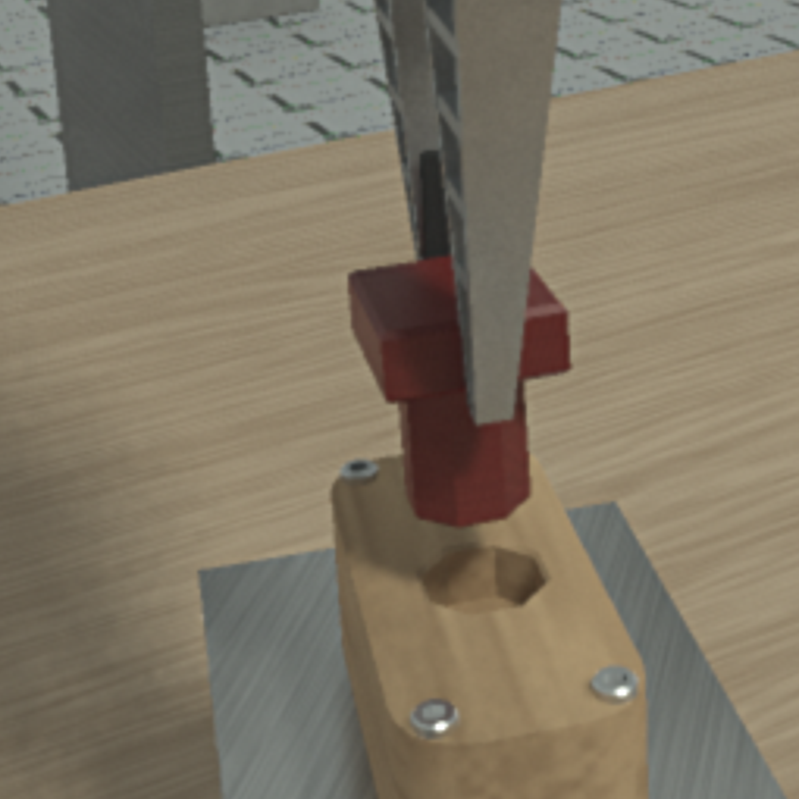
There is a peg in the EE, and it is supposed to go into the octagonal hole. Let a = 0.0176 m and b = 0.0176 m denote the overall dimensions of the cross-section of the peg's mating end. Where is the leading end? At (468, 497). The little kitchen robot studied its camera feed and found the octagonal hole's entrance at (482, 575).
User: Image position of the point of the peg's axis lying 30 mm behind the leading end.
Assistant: (454, 310)
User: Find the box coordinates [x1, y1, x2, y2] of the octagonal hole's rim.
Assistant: [422, 542, 543, 610]
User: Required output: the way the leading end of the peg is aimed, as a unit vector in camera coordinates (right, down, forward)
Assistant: [0.06, 0.97, 0.24]
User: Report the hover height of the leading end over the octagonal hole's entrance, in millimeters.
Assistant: 14.0 mm
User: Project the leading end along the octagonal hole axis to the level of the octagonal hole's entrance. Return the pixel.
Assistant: (472, 579)
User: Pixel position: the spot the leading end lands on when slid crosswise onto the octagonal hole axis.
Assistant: (478, 493)
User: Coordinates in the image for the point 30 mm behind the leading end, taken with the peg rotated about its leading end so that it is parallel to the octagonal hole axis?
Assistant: (458, 312)
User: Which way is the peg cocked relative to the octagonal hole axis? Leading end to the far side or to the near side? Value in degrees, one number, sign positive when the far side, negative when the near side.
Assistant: -2
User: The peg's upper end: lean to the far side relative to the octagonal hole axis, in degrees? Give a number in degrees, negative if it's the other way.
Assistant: +2
